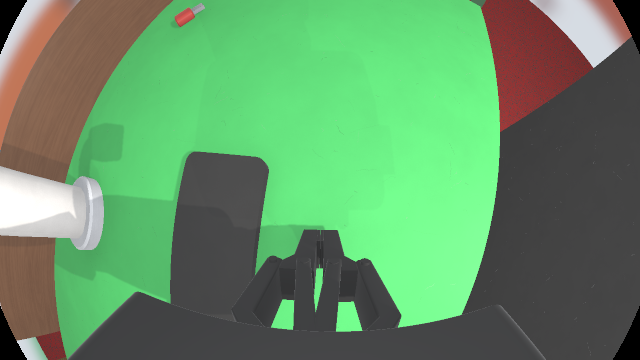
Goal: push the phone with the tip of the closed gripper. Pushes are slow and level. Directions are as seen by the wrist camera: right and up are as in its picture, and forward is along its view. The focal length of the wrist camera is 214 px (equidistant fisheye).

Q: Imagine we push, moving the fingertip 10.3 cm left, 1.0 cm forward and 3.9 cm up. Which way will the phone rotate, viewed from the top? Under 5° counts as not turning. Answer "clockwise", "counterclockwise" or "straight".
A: counterclockwise
